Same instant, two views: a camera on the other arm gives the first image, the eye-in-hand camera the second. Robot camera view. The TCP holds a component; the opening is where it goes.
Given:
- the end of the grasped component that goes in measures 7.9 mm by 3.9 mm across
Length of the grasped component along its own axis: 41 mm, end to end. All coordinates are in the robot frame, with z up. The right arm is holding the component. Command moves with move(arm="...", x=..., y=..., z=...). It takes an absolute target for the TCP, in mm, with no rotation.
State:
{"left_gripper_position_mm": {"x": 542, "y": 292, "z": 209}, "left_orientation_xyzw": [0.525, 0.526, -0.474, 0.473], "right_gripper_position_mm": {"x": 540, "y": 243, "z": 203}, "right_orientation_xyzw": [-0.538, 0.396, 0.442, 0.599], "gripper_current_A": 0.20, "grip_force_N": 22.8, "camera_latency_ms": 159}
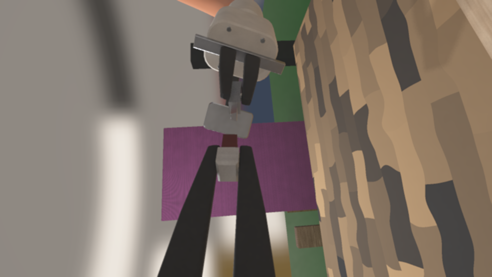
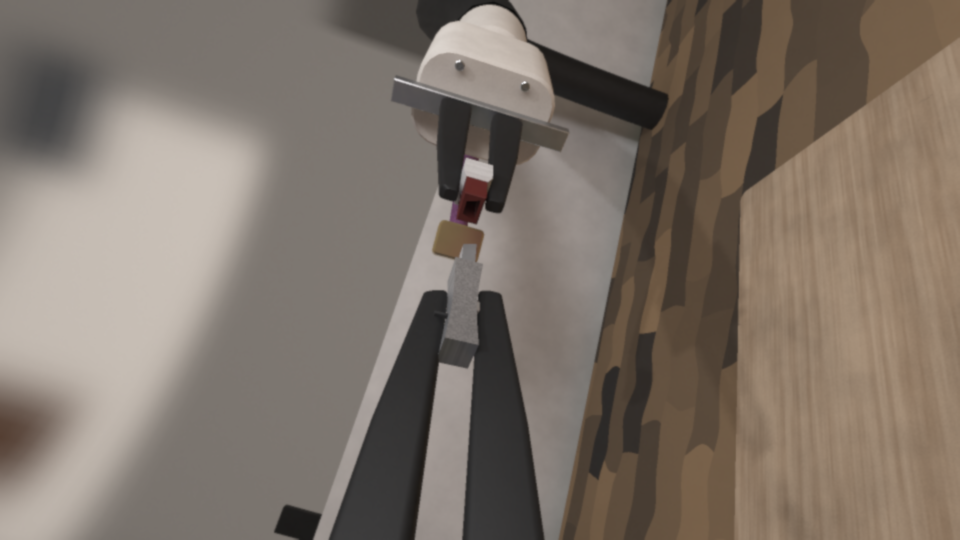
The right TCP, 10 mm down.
move(arm="right", x=540, y=243, z=193)
